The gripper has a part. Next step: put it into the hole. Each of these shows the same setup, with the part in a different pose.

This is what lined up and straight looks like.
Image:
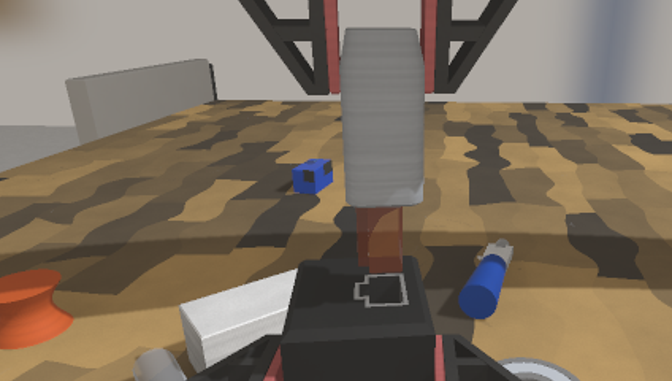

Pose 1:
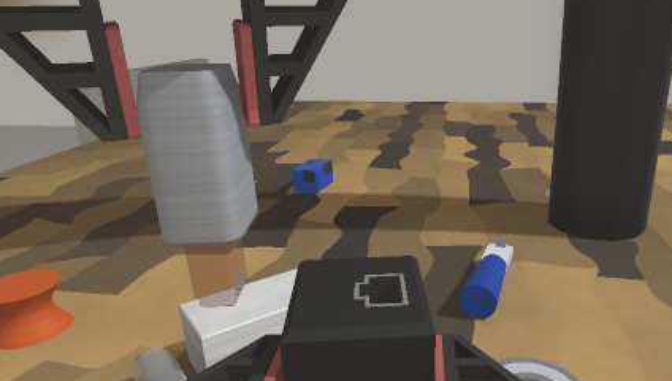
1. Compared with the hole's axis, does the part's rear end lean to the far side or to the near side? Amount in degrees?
Near side, 0.2°
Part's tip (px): (225, 292)
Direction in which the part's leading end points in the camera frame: [0.01, 0.93, 0.37]
